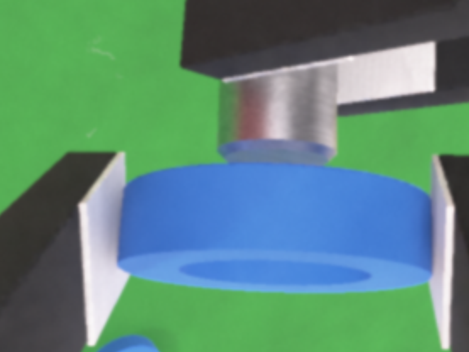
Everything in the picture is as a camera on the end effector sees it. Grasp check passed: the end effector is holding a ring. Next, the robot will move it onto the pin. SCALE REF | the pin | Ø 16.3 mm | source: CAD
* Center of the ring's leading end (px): [278, 198]
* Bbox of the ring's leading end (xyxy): [124, 162, 430, 225]
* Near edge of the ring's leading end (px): [279, 162]
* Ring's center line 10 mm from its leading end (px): [275, 270]
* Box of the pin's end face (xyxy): [224, 148, 328, 170]
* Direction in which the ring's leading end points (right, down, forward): [0.03, -0.96, 0.28]
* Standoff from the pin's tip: 4 mm
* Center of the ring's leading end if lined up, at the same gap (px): [275, 191]
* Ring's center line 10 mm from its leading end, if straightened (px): [276, 270]
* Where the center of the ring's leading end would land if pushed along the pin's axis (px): [279, 168]
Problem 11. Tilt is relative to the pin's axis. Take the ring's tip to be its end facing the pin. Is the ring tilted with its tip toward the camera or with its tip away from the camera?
It's tilted 2° with its tip away from the camera.
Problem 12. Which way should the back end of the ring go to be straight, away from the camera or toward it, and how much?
Away from the camera, 2 degrees.
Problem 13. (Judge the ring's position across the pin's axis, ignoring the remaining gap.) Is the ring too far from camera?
Yes
